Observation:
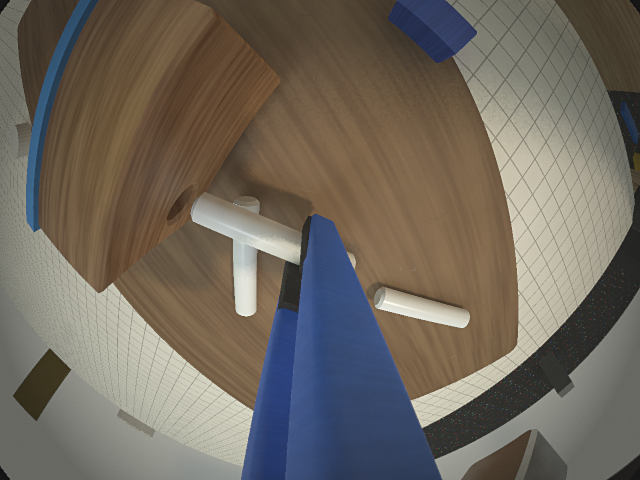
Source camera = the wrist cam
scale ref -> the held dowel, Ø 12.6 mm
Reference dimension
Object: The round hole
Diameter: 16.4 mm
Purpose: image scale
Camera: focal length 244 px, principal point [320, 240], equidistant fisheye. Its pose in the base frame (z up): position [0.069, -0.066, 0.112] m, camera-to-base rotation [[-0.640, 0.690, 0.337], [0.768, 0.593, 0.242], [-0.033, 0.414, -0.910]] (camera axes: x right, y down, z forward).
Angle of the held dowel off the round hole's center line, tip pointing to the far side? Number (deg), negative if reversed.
3
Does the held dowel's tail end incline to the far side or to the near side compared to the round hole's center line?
near side
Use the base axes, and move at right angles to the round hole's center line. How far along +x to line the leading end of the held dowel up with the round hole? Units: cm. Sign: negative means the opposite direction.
-0.06
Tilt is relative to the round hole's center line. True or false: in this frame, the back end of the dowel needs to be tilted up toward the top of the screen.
False
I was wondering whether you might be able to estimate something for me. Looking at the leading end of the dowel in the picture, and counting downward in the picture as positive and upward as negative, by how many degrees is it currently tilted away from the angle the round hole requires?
+13°
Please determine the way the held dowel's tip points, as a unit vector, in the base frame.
[0.24, -0.97, 0.08]
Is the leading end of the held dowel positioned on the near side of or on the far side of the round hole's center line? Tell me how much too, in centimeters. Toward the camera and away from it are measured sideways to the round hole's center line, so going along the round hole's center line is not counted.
far side, 0.58 cm
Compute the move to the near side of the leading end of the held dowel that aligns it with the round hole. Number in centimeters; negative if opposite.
0.58
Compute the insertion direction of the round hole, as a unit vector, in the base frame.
[0.02, -1.00, 0.00]
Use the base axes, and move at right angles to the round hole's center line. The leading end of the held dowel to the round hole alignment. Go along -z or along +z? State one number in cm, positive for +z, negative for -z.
0.65
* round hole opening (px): [182, 204]
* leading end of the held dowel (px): [196, 205]
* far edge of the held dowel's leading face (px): [198, 207]
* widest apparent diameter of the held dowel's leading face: 24 px
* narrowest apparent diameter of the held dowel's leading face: 7 px
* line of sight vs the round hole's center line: 73 deg
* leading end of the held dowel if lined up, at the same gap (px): [188, 209]
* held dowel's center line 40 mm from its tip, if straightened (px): [275, 263]
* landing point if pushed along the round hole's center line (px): [190, 201]
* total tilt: 14 deg
